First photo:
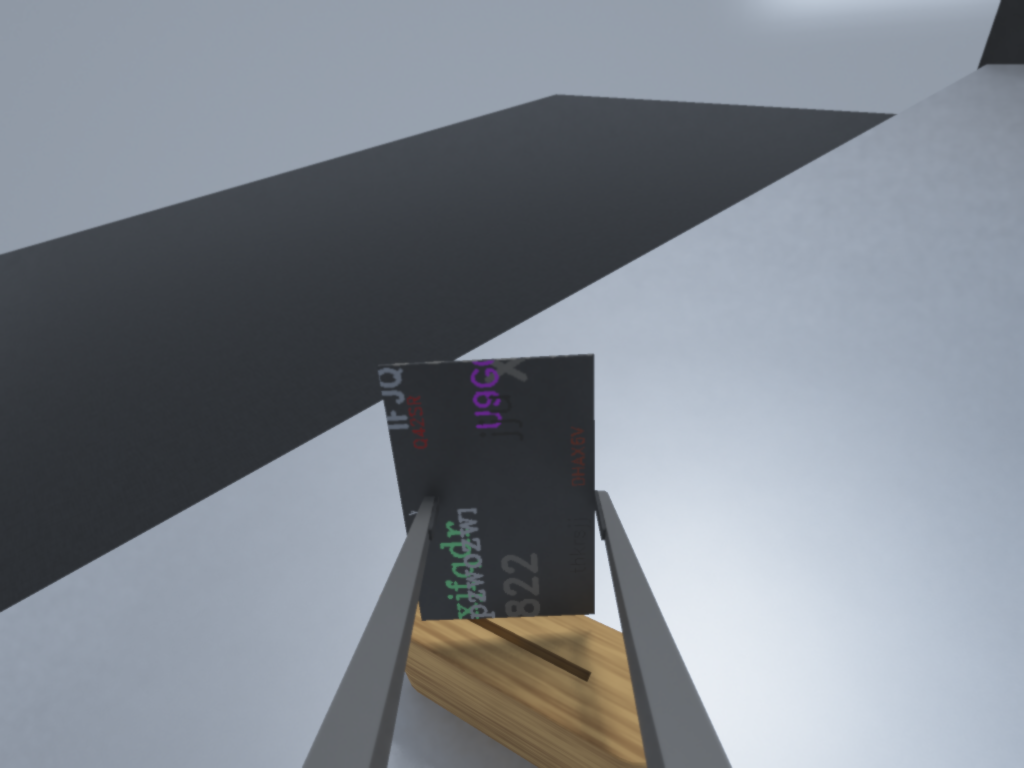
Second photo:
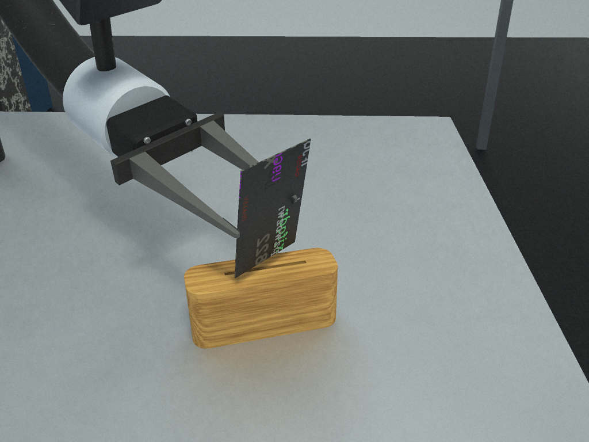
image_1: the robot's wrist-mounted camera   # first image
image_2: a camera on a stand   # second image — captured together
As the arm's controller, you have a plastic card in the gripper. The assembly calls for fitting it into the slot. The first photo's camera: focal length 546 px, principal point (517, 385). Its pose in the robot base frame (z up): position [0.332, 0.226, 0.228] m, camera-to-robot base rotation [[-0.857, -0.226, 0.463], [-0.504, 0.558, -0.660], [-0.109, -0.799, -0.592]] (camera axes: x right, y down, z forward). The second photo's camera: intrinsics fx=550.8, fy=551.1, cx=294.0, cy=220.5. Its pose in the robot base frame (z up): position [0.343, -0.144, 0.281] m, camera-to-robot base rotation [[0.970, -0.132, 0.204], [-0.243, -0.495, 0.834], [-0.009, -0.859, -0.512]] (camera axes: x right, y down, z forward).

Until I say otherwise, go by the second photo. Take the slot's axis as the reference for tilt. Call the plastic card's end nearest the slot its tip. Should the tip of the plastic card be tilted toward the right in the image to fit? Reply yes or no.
yes
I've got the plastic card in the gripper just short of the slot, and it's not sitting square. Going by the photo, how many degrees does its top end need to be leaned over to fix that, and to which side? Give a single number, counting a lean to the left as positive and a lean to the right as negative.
6.1°
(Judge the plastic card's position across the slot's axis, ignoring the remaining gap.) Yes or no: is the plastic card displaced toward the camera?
Yes
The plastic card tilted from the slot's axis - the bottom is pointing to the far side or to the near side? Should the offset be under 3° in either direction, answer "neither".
far side
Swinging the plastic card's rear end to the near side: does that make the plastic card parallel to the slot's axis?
no
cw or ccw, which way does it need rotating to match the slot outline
cw
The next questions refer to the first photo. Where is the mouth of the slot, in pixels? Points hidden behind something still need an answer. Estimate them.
(508, 635)
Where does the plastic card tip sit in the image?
(508, 617)
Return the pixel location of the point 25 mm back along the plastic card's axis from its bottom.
(502, 553)
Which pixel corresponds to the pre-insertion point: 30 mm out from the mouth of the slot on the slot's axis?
(495, 580)
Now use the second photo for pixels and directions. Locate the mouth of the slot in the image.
(265, 267)
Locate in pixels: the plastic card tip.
(265, 259)
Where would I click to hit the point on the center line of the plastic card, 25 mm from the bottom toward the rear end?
(268, 232)
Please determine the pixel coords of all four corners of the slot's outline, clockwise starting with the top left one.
(224, 272), (305, 260), (306, 263), (224, 275)
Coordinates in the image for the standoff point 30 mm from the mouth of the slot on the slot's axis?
(264, 230)
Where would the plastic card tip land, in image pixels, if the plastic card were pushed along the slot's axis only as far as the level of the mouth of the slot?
(266, 269)
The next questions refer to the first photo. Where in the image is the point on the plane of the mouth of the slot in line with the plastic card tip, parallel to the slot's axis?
(511, 631)
